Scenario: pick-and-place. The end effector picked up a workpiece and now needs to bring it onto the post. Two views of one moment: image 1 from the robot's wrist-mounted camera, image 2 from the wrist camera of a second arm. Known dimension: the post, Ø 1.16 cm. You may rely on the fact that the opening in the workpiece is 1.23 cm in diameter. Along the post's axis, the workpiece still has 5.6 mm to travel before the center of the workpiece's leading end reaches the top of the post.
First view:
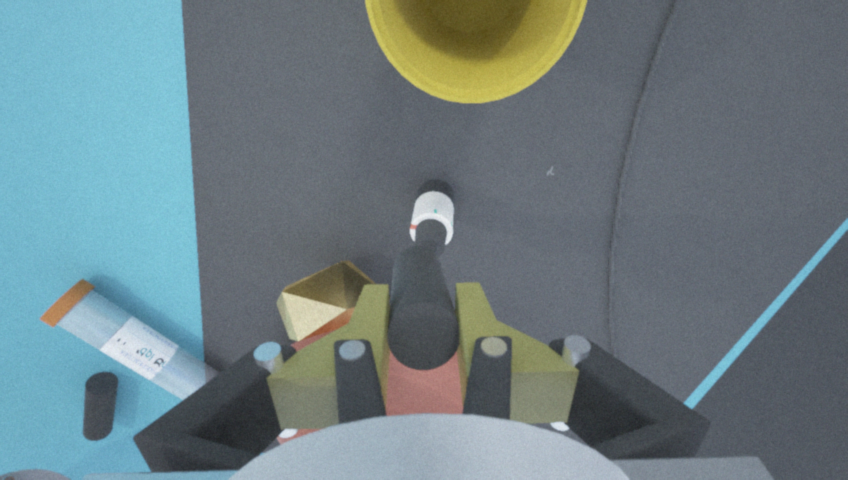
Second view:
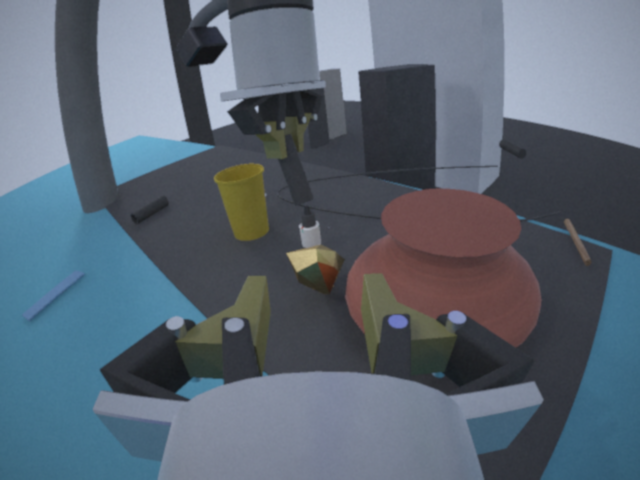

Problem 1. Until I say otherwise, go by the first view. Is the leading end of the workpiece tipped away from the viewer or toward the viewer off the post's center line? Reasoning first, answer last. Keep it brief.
Leading end at (417, 269)
50 mm back along its center line: (424, 336)
If it were straight, that would be at (397, 402)
The difference has a component of 56.0 px toward the viewer
At about 3.12 px/mm, that's 56.0 / 3.12 = 17.9 mm
Its back end leans asin(17.9 / 50) = 21° that way, so its leading end points away from the viewer
Answer: Away
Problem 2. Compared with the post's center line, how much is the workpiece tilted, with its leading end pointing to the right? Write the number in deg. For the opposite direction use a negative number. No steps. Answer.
-4
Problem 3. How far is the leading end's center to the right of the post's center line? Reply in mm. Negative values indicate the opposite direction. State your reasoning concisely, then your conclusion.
Leading end at (417, 269), post at (428, 257)
Gap along the axis ≈ 5.6 mm
Pushed straight on, it lands at (418, 259)
Its miss has a component of 8.9 px to the left
Scale that way ≈ 3.05 px/mm
Offset = 8.9 / 3.05 = 2.9 mm
Answer: -2.9
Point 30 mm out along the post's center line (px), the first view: (420, 320)
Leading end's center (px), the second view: (304, 201)
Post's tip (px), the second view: (306, 206)
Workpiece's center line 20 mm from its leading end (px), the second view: (295, 176)
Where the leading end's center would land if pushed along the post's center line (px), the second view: (305, 208)
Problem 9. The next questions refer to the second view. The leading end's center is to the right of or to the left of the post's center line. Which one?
Left
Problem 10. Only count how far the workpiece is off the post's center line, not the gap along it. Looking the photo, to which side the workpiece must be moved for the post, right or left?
Right
